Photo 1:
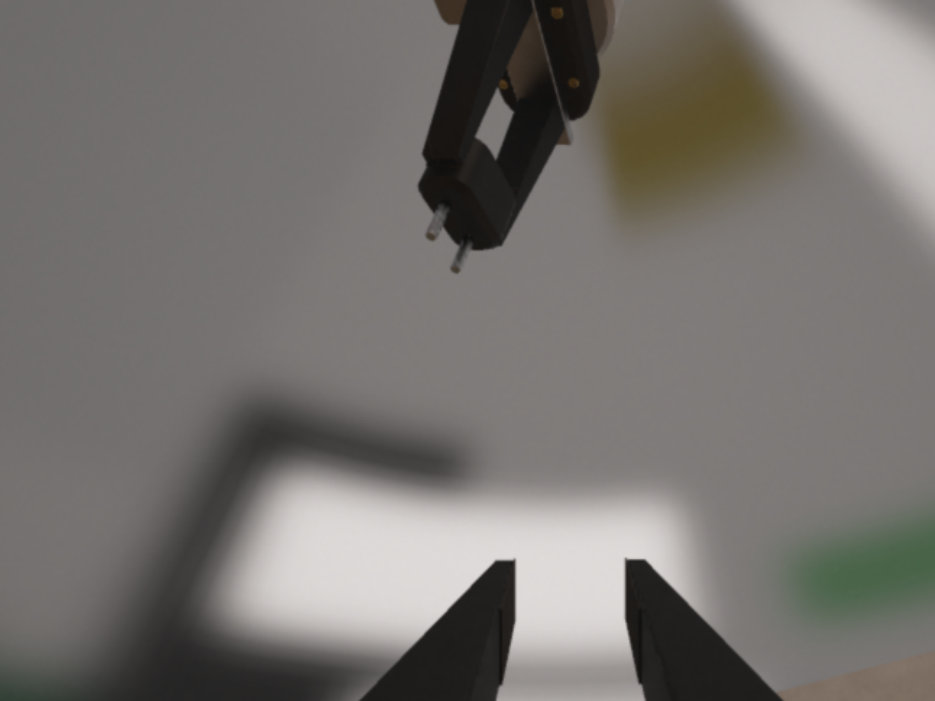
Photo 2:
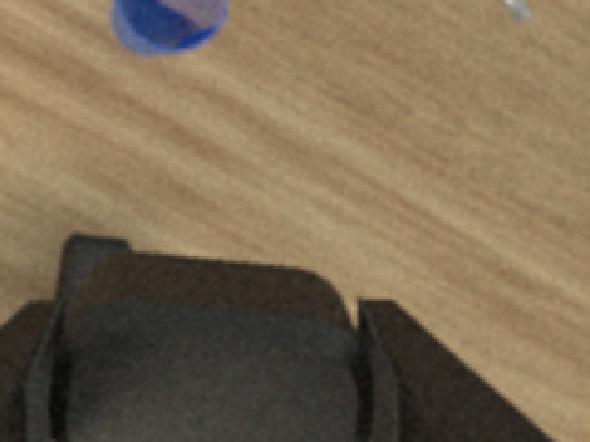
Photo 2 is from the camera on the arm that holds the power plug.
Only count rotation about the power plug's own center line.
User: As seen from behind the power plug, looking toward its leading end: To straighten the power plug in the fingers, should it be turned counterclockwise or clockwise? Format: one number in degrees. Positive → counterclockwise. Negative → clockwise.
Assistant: +6
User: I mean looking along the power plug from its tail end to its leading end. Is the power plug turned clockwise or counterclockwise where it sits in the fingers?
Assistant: clockwise
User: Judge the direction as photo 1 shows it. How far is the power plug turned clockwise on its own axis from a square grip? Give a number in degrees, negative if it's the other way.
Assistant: -6
